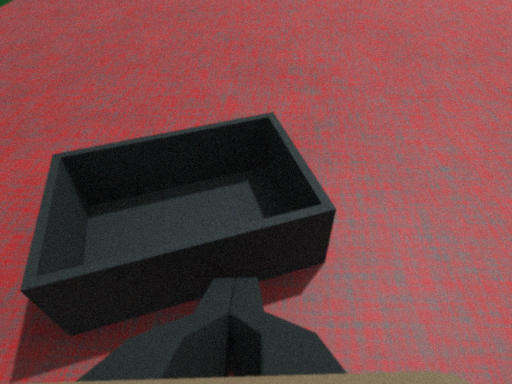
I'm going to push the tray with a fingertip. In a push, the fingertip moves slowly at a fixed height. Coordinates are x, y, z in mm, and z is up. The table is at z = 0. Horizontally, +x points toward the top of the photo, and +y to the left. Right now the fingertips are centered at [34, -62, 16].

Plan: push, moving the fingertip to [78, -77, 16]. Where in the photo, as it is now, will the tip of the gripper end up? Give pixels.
[272, 212]

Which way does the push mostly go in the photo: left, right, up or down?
up

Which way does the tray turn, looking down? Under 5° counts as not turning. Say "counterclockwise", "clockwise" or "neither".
counterclockwise

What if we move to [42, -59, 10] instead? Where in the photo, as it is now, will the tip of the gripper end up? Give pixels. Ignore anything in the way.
[232, 291]
